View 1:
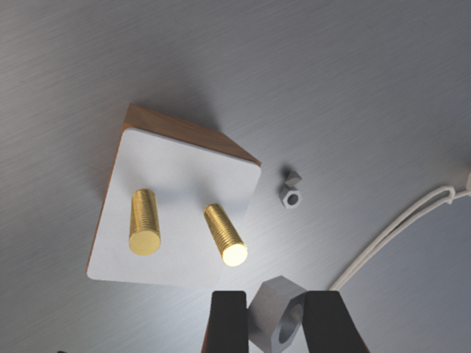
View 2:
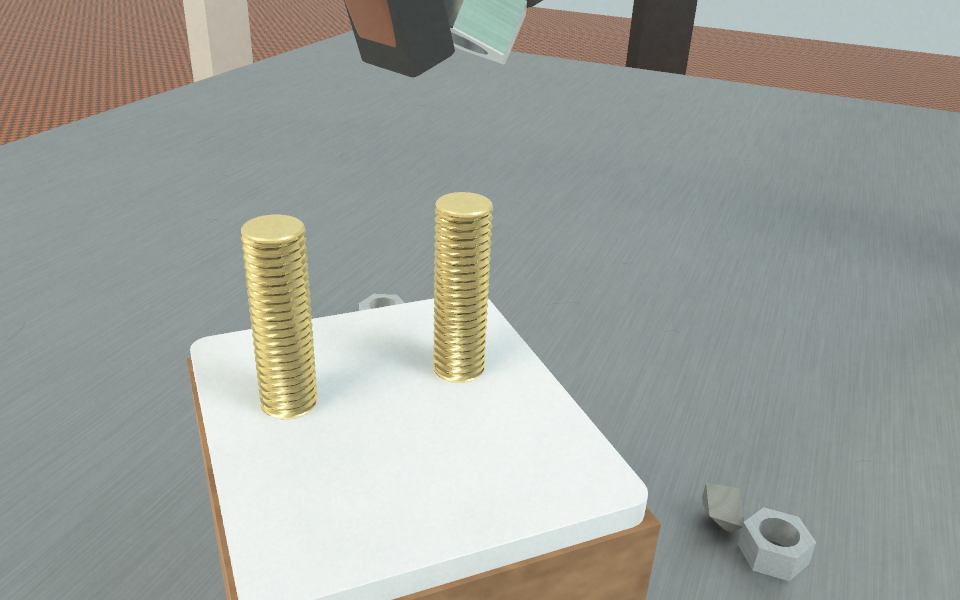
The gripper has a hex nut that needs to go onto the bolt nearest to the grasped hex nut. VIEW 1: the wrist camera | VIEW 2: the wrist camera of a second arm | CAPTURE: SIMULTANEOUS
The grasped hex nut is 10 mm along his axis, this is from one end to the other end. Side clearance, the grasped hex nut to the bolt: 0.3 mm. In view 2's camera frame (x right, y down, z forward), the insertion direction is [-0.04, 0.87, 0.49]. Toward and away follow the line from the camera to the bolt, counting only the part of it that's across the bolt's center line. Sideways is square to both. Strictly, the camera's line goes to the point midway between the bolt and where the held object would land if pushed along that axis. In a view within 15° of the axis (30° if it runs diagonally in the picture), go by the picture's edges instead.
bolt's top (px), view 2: (464,202)
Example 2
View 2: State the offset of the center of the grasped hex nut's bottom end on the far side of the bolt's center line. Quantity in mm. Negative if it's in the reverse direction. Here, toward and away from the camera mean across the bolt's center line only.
2
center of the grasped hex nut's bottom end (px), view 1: (264,305)
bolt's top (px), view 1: (235,255)
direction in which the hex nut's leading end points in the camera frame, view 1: [-0.73, -0.26, 0.63]
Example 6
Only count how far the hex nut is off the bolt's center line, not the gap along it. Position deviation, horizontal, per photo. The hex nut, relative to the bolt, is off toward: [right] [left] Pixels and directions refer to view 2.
Left
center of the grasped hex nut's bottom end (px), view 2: (456,39)
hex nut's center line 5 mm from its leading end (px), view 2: (467,14)
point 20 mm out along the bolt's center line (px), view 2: (467,104)
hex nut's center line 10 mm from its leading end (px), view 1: (290,323)
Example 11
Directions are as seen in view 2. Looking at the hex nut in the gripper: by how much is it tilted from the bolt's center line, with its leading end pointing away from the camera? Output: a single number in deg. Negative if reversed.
-20
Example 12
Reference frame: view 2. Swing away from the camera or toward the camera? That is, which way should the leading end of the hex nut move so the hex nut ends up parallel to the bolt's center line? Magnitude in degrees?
20° away
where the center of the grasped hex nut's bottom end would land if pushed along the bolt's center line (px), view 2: (453,197)
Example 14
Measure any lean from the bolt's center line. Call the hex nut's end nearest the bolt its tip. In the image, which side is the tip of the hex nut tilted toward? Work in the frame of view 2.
Left
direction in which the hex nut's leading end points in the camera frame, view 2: [-0.40, 0.91, 0.14]
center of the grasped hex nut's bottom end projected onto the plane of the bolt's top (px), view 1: (234,249)
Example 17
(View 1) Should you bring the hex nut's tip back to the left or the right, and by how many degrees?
The right, 26°
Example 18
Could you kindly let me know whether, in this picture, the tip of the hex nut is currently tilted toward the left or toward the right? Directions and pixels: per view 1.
The tip is tilted toward the left.
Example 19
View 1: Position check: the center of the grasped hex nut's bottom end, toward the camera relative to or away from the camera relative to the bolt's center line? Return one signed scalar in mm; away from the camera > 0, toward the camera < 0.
-3
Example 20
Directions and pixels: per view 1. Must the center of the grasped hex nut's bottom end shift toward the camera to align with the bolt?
no
